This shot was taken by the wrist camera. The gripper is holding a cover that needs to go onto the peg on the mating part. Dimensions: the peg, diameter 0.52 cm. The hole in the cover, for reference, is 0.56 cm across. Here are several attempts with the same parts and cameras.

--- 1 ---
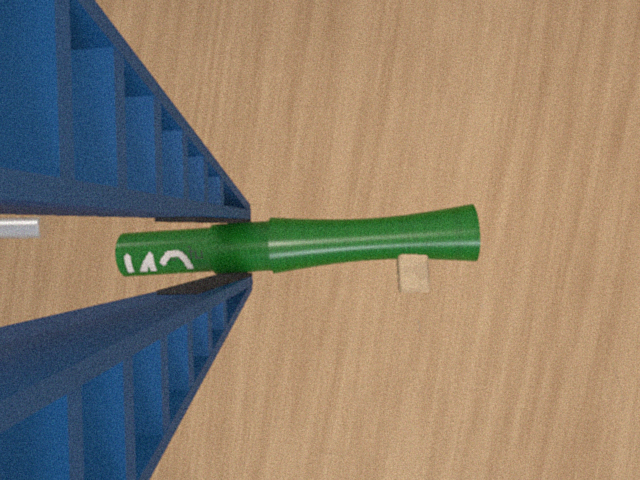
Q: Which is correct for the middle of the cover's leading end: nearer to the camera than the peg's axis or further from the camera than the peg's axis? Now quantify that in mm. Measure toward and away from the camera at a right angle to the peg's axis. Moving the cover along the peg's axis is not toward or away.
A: 0.1 mm nearer

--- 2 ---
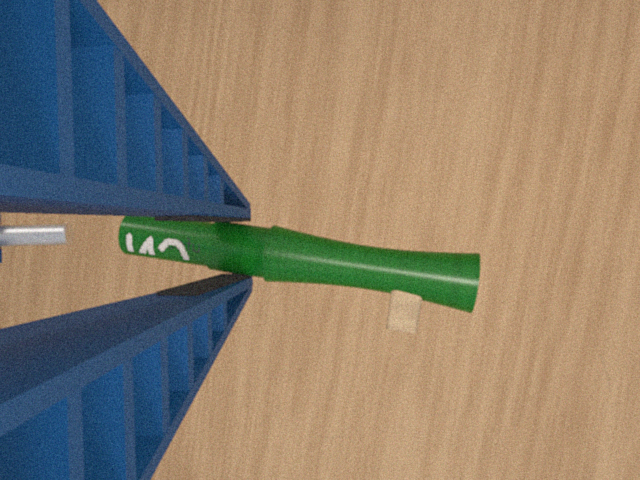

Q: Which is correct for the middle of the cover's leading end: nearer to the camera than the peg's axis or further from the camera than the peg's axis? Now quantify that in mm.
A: 2.1 mm nearer

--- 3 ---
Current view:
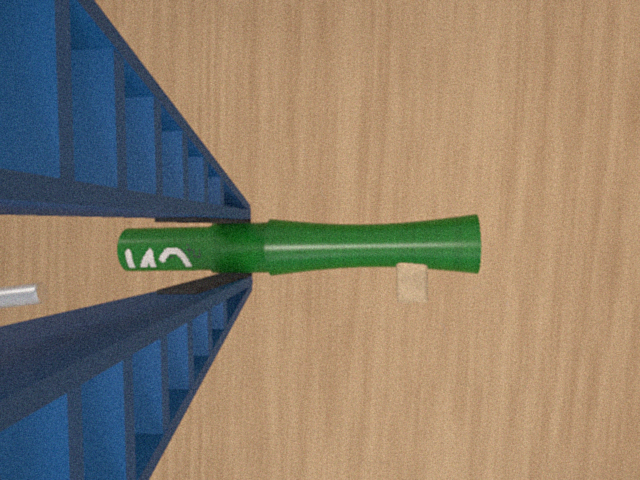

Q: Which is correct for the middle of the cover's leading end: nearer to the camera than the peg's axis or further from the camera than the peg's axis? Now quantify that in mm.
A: 2.8 mm further

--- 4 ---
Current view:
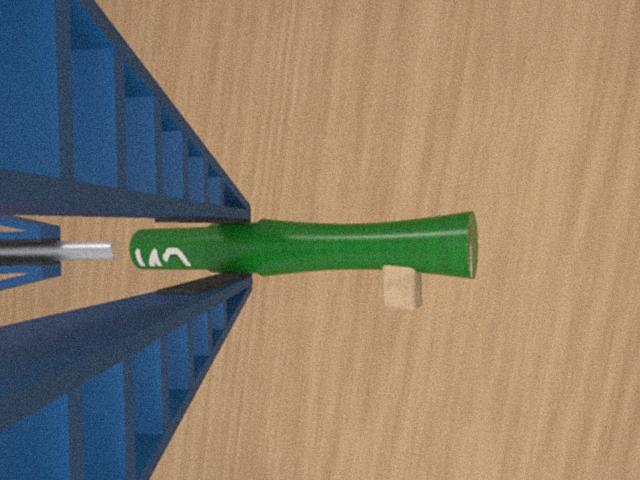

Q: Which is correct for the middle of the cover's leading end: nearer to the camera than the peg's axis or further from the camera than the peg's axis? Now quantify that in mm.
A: 1.4 mm nearer

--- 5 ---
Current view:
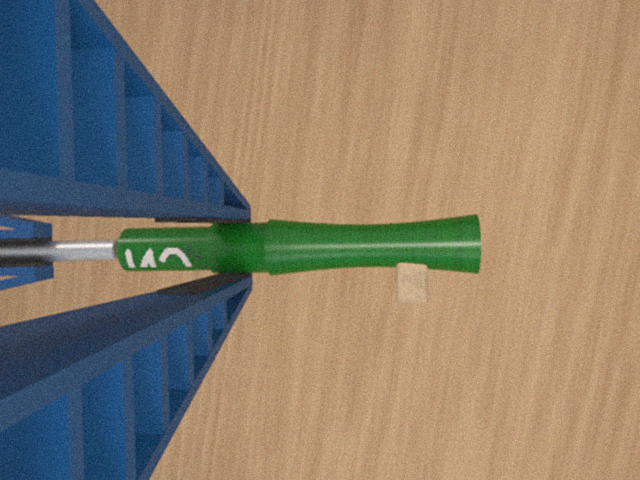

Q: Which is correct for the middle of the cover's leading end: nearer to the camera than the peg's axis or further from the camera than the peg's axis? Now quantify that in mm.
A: 0.0 mm
